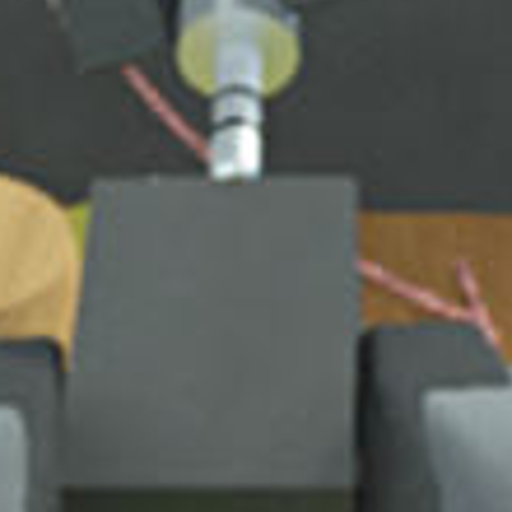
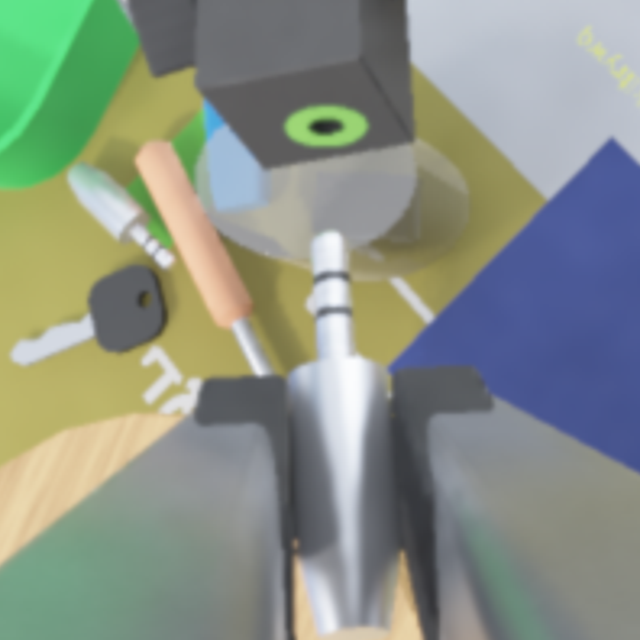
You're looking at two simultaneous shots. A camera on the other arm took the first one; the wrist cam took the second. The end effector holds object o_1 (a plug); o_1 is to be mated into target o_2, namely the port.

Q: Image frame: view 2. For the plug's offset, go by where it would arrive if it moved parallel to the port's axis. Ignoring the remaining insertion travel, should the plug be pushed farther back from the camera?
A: No.
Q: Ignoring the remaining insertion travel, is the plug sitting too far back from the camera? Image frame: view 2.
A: Yes.
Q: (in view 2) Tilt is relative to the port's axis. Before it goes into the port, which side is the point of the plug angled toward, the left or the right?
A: It's angled toward the left.
